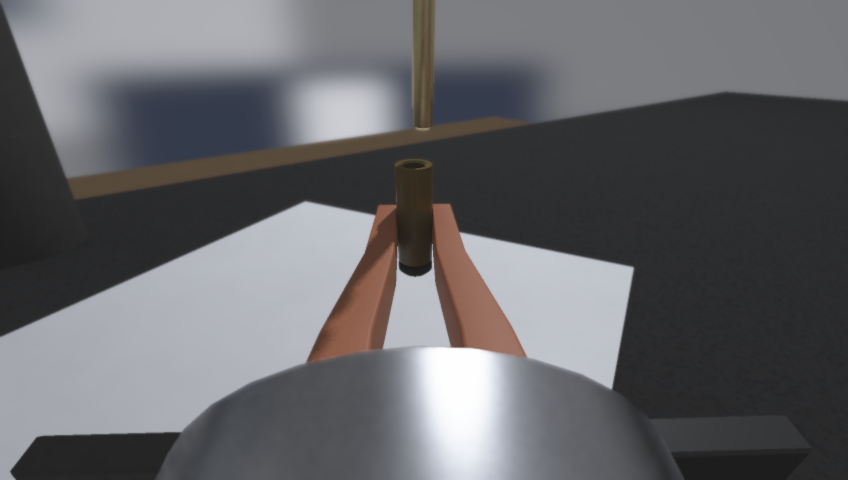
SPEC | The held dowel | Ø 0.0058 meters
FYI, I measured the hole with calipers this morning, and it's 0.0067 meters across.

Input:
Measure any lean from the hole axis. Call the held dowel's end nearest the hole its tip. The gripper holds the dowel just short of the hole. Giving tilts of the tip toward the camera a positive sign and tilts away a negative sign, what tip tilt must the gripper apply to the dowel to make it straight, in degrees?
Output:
+4°
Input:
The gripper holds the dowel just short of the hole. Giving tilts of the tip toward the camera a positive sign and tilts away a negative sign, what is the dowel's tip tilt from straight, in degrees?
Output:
-4°
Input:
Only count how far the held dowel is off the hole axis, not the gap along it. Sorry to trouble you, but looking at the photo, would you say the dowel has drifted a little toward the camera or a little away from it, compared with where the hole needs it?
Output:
away
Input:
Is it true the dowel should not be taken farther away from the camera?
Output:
Yes
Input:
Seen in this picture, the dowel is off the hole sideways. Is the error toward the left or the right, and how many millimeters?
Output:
Toward the right, 2.8 mm
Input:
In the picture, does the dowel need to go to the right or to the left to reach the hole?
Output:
It needs to go to the left.
